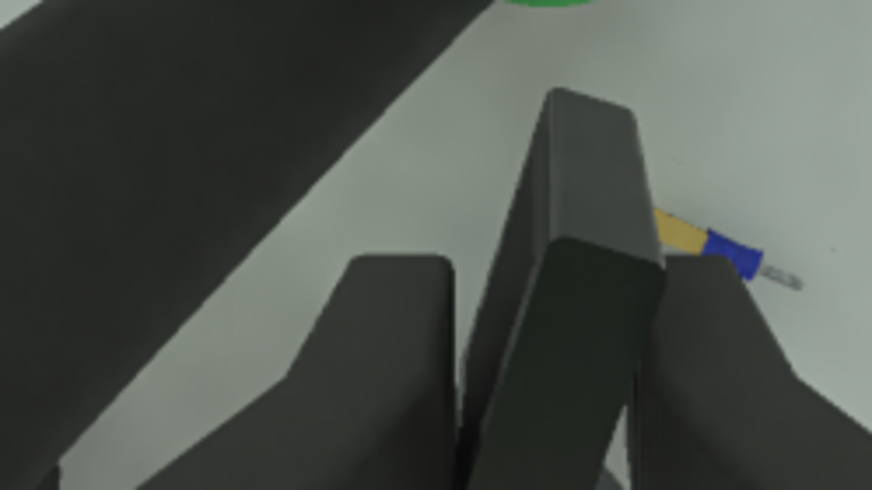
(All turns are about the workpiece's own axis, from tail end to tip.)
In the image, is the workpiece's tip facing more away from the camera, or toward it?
away

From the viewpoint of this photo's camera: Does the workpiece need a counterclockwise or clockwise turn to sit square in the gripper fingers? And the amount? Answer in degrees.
counterclockwise, 17°

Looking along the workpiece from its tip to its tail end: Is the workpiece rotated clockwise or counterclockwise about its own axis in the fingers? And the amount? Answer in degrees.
counterclockwise, 17°

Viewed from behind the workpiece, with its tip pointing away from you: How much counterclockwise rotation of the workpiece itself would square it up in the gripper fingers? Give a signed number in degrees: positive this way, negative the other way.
17
